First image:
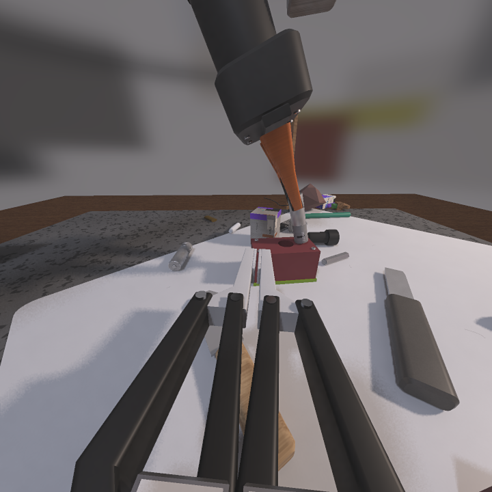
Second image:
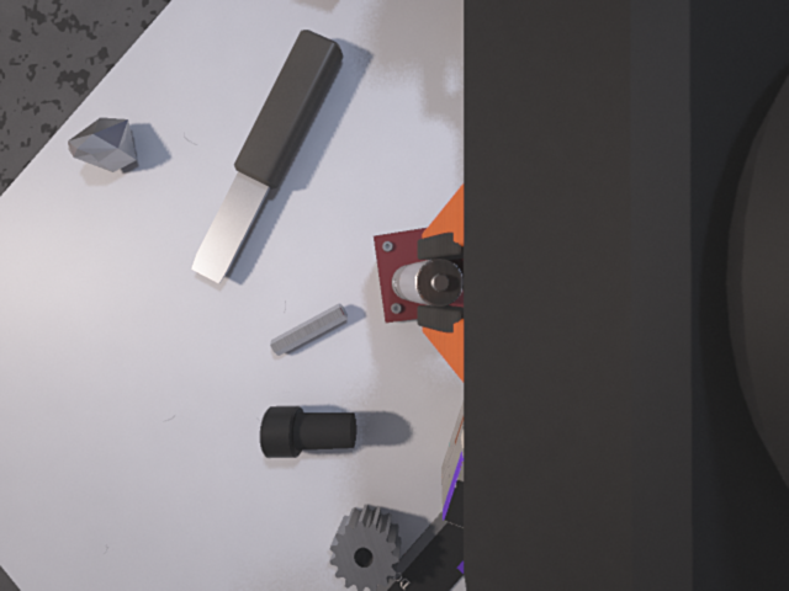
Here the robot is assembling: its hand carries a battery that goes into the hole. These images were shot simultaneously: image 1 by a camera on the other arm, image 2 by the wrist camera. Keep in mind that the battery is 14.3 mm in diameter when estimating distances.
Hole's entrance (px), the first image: (285, 243)
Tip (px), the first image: (301, 240)
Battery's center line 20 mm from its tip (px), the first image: (298, 223)
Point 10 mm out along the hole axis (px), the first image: (286, 234)
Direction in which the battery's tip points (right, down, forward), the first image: [0.23, 0.89, 0.40]
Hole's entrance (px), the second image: (451, 273)
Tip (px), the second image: (409, 282)
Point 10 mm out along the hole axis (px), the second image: (452, 272)
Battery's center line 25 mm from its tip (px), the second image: (421, 282)
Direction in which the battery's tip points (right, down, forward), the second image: [-0.12, 0.01, 0.99]
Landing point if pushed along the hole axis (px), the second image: (409, 282)
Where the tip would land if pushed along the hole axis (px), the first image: (301, 242)
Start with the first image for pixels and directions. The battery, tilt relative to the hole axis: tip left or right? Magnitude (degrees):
14 degrees right
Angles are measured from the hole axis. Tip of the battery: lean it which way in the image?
Left
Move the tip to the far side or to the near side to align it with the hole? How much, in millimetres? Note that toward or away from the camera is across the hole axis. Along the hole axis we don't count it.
7.2 mm to the near side
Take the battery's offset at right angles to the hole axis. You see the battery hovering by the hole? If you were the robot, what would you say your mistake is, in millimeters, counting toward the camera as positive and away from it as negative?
-7.2 mm
